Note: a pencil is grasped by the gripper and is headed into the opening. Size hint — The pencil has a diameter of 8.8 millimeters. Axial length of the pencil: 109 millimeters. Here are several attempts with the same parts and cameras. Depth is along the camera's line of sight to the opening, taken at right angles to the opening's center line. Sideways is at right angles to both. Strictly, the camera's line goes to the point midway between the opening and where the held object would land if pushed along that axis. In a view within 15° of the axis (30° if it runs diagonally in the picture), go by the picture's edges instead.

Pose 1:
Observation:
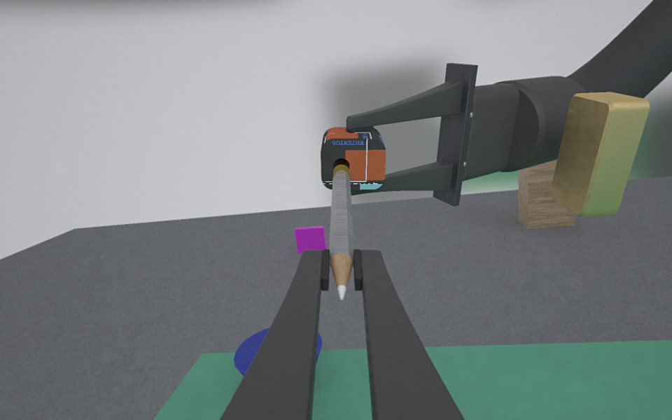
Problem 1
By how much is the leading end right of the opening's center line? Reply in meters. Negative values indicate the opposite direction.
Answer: 0.0000
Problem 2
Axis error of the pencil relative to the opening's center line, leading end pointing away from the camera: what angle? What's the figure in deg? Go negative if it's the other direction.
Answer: 0
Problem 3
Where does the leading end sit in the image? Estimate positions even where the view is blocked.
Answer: [341, 171]
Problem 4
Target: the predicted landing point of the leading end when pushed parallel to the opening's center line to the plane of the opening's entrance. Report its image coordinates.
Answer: [341, 166]

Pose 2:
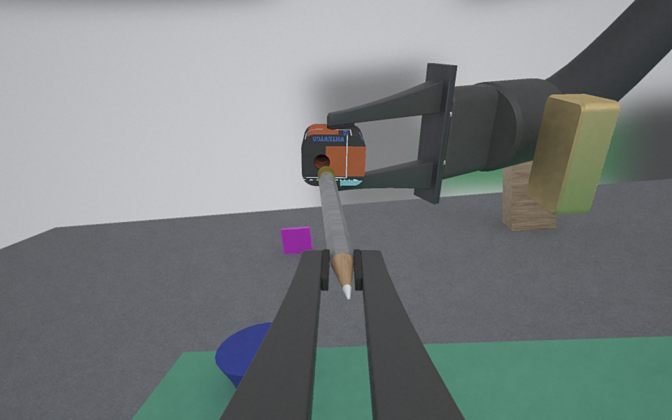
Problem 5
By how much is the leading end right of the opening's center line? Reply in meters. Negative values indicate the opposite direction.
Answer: 0.0025
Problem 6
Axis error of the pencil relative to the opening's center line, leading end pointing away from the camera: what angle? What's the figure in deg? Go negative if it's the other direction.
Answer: 1
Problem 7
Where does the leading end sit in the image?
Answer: [325, 173]
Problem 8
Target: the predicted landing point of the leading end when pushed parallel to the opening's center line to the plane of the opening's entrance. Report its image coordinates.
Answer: [326, 166]

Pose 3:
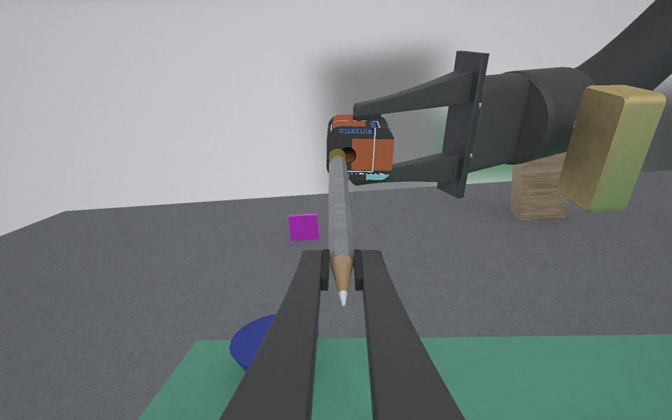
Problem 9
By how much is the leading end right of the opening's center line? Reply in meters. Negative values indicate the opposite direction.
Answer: -0.0056
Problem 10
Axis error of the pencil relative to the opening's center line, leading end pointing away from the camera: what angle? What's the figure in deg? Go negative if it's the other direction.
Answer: -4
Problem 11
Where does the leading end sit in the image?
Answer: [337, 155]
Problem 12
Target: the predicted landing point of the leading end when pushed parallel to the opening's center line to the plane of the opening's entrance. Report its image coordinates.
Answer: [337, 152]

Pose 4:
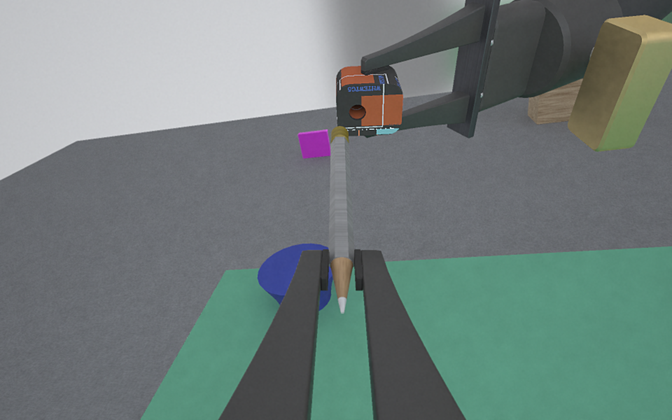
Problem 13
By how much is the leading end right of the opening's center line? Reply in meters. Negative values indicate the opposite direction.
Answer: -0.0100
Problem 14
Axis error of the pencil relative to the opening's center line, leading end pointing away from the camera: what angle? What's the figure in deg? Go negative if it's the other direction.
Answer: 0
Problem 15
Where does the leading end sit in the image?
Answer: [339, 133]
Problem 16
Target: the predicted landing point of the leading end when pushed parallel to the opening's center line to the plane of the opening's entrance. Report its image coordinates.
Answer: [339, 113]

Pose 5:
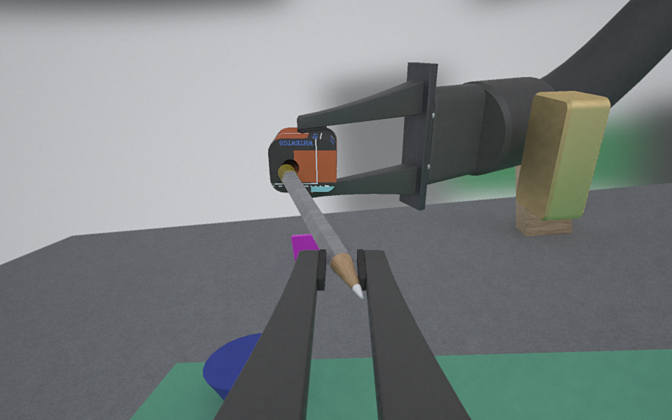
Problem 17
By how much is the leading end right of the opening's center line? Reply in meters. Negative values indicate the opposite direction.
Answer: -0.0015
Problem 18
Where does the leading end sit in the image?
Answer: [285, 171]
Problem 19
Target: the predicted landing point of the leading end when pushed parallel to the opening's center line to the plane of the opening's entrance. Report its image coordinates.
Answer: [286, 169]

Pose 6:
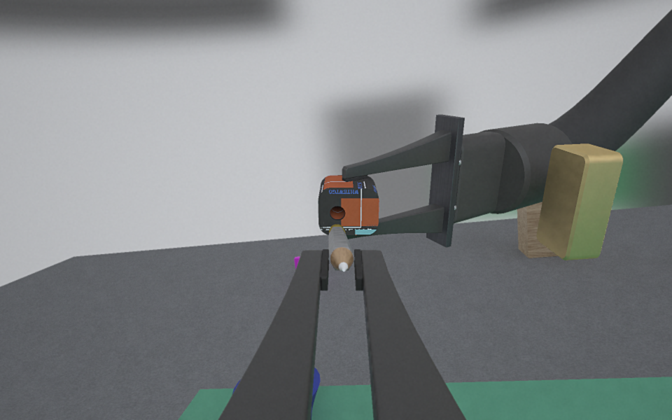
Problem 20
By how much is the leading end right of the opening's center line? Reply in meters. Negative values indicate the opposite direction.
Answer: -0.0001
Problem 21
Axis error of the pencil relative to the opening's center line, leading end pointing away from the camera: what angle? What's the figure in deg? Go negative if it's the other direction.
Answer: 18
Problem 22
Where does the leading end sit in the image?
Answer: [336, 231]
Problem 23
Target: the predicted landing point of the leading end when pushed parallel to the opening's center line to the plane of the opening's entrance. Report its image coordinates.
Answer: [337, 219]
